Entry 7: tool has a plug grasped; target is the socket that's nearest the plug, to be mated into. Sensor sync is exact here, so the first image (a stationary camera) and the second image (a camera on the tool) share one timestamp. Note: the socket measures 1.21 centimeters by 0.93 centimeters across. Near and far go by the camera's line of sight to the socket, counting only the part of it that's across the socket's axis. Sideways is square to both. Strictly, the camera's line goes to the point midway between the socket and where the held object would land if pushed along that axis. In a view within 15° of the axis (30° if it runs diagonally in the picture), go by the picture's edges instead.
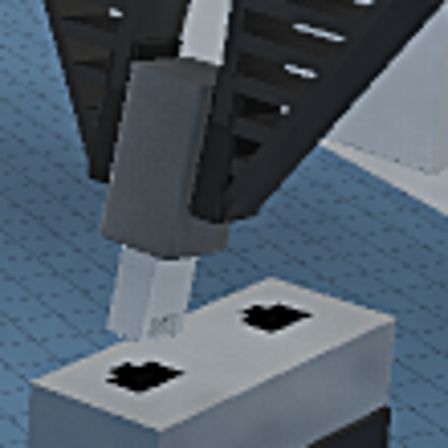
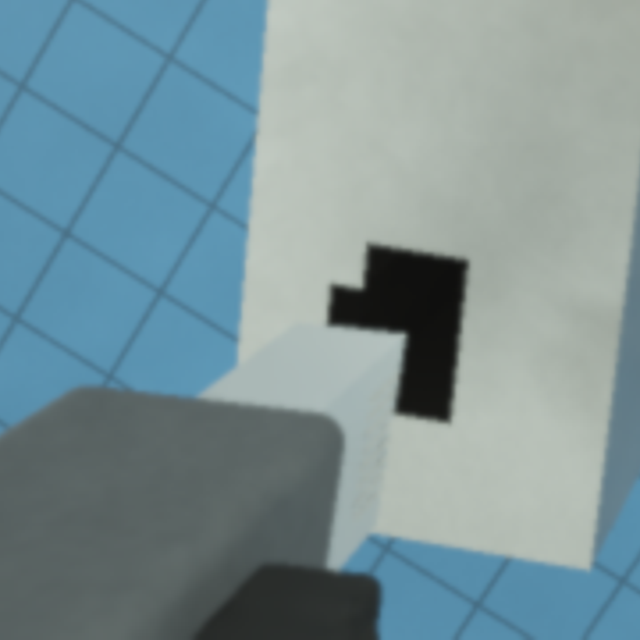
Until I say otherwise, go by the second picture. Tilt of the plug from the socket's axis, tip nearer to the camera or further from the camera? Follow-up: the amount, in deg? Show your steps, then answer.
If it were straight, the plug would be seen about 43° from end-on
It's seen about 34° from end-on
Its tail end leans 43 - 34 = 9° nearer to the camera, so its tip points further from the camera
Answer: Further, 9 degrees
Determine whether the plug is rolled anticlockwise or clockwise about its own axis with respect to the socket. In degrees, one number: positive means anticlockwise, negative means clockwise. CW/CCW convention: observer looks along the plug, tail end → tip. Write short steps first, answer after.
Across its tip, its midline runs from (265, 413) to (410, 430)
Matched to the socket, that would run from (266, 411) to (410, 431)
So it's rolled about 1° anticlockwise
Answer: +1
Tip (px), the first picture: (144, 332)
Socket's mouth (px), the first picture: (145, 377)
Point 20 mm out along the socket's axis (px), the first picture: (152, 261)
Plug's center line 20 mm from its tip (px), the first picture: (168, 213)
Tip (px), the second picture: (338, 421)
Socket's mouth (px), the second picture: (409, 334)
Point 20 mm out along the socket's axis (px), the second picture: (208, 544)
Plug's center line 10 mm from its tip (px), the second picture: (244, 511)
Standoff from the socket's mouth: 8.1 mm
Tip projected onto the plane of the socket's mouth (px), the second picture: (407, 348)
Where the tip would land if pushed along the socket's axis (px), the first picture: (141, 378)
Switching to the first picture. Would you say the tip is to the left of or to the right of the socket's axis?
Left
